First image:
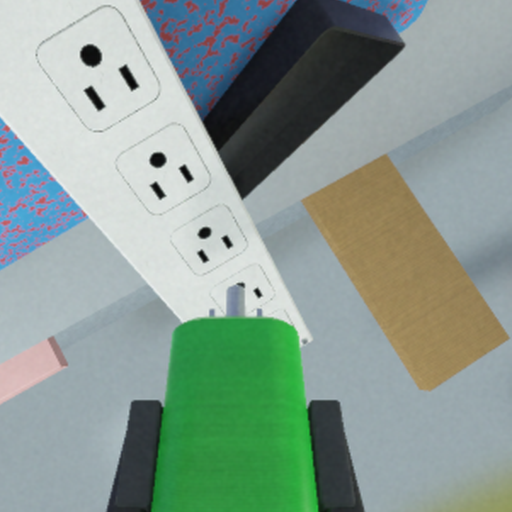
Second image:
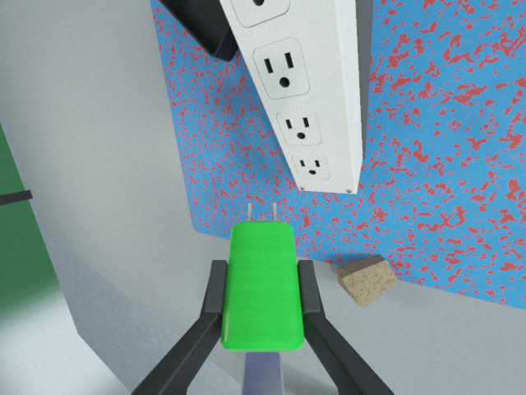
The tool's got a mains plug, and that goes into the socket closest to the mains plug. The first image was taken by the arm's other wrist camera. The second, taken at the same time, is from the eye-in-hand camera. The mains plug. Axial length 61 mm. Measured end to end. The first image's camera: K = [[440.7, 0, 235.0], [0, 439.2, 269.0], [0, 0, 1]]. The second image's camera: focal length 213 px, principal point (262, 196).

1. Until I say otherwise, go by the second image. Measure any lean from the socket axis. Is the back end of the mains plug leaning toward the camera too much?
Yes
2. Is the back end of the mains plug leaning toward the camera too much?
Yes
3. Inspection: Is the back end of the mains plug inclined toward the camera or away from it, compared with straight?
The back end is inclined 11° toward the camera.
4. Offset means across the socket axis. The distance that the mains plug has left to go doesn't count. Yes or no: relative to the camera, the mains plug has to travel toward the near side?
No
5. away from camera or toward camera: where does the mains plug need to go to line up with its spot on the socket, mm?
away from camera, 2.8 mm
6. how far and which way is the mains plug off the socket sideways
2.1 mm left
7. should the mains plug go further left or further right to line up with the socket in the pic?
further right
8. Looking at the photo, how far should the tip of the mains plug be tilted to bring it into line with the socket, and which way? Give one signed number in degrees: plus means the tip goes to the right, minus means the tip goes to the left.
19°
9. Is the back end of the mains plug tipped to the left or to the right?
right
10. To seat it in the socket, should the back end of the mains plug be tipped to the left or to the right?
left
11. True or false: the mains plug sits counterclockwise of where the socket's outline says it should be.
False.
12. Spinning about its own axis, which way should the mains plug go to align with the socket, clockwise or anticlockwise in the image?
It should go anticlockwise.
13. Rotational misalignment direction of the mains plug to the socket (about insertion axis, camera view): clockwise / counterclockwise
clockwise
